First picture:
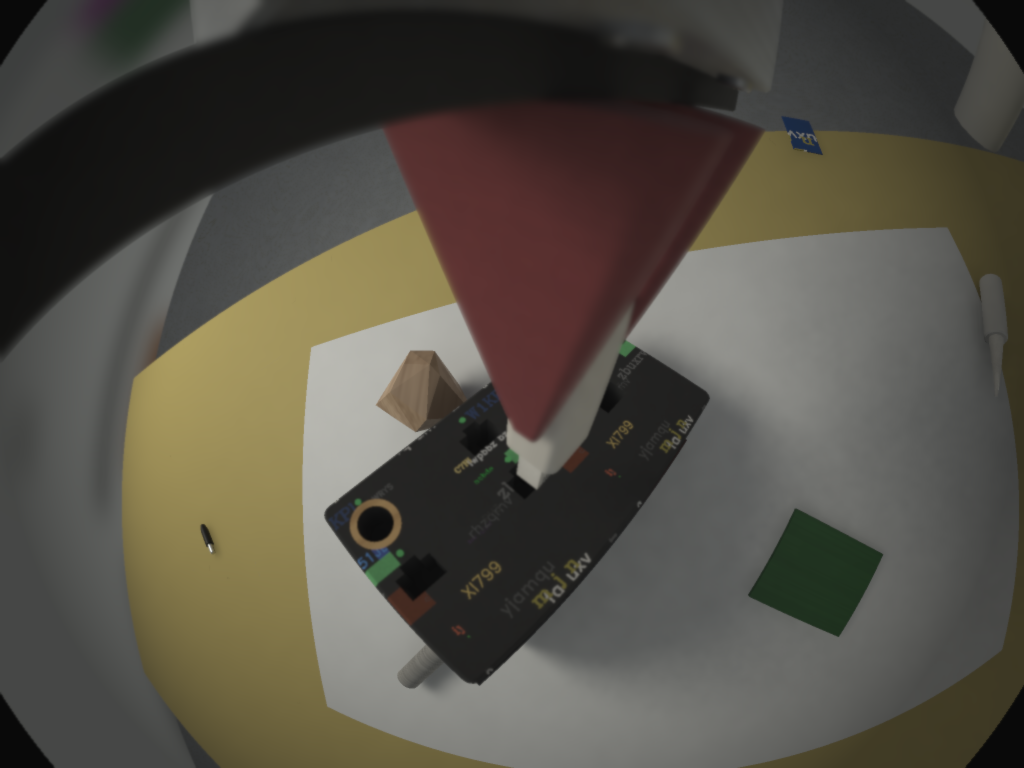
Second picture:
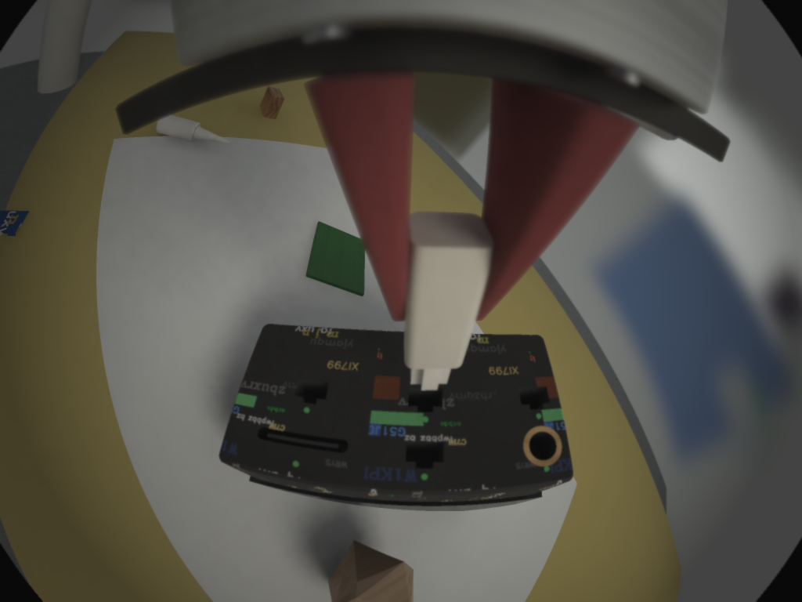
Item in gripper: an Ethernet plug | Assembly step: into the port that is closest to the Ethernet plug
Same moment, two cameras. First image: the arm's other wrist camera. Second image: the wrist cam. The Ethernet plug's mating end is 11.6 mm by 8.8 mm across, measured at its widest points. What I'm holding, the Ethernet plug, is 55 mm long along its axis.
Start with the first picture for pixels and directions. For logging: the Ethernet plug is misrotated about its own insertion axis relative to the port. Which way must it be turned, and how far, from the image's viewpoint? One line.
clockwise 3 degrees
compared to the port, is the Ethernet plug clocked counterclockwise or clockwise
counterclockwise
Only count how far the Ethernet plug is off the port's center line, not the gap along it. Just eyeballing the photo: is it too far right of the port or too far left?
It's too far right.
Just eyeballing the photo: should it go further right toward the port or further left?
It should go further left.
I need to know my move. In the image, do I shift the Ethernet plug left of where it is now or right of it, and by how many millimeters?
Left of it, 2 mm
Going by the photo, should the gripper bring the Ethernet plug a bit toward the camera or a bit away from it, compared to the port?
A bit away from the camera, 2 mm.
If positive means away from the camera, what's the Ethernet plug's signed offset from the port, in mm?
-2 mm
